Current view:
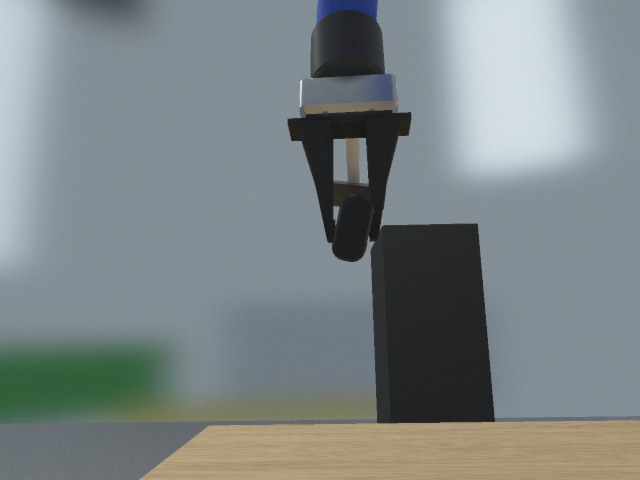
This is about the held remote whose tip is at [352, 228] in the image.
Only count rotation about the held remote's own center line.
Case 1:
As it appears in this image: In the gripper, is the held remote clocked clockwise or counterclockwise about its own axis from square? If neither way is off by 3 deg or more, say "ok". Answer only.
Clockwise
